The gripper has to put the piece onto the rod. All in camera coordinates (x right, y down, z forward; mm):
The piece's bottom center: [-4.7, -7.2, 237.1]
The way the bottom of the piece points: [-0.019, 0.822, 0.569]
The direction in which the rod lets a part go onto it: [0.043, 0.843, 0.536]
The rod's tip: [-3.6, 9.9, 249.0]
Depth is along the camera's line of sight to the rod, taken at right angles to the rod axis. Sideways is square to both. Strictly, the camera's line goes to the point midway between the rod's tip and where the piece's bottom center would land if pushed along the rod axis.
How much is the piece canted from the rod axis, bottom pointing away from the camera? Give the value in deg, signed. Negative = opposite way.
2
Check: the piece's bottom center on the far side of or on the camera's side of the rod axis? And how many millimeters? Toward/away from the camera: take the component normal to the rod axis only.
1 mm to the camera's side
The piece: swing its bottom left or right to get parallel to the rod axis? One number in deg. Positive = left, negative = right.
-3
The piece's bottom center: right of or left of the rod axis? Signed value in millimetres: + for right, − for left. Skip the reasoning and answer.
0
